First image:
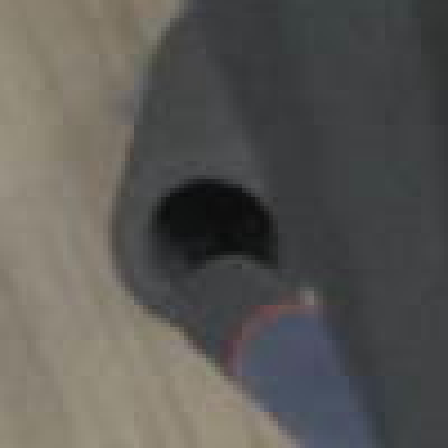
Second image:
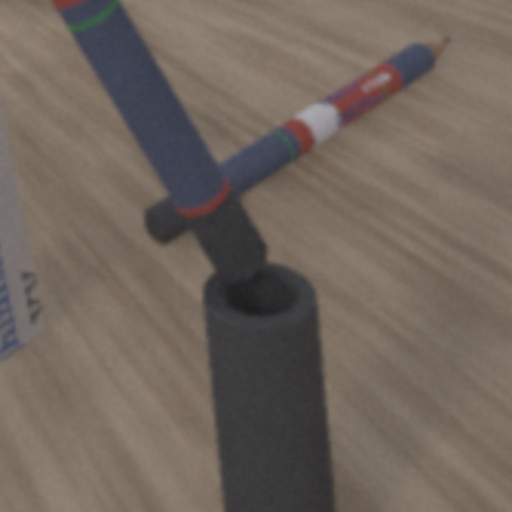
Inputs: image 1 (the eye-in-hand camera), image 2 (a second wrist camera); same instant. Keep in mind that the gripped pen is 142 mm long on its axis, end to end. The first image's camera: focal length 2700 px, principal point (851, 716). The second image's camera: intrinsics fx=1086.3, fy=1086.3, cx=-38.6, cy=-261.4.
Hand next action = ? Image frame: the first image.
Swing the gripped pen's back end 23° to the left and 7° away from the viewer, pivoting on its leading end. Shift the gripped pen 2 mm to the left and 5 mm toward the viewer. Then push it straight in.
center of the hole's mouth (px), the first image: (213, 243)
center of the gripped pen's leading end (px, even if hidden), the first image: (225, 304)
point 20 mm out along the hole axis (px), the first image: (198, 329)
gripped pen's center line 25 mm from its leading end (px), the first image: (336, 400)
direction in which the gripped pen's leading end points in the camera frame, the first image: [-0.53, -0.43, 0.73]
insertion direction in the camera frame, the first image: [-0.14, -0.50, 0.85]
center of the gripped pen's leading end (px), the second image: (244, 264)
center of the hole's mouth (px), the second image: (258, 291)
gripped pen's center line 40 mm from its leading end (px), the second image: (125, 66)
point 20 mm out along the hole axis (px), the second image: (247, 174)
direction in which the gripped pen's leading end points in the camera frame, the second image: [0.51, 0.85, 0.10]
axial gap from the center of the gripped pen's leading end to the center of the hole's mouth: 2 mm
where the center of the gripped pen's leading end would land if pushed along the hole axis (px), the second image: (245, 273)
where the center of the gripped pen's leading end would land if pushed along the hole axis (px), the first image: (226, 297)
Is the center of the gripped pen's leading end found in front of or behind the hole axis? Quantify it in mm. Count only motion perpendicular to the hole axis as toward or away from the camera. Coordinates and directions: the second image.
behind, 5 mm
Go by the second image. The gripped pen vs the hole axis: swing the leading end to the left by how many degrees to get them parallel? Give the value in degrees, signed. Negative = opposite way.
23
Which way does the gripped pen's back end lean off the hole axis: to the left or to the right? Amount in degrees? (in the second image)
left, 23°
